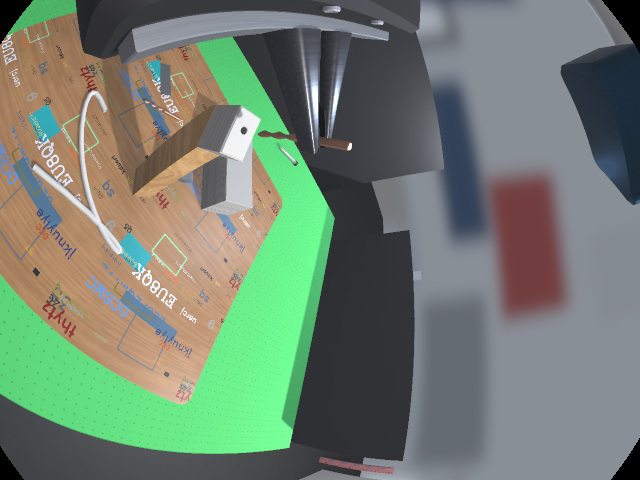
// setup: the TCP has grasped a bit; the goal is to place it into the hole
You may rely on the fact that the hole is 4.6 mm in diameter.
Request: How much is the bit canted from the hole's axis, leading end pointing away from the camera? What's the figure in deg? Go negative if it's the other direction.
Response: -1
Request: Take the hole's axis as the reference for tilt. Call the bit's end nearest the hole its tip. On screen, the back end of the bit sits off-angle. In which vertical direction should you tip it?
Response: Down
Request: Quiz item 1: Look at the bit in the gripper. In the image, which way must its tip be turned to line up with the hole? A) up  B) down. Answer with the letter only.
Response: A
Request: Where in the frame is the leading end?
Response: (260,133)
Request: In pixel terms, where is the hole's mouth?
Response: (244,130)
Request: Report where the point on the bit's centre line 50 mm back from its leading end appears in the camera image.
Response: (343,145)
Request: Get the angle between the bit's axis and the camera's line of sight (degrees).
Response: 45°
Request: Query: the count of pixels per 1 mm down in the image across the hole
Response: 1.7
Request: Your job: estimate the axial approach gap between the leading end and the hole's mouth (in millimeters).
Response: 14.4 mm
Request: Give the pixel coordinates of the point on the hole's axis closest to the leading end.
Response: (260,133)
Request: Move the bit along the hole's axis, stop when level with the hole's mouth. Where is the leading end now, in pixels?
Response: (243,130)
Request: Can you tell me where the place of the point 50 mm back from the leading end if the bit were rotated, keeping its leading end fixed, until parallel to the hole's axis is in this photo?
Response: (341,151)
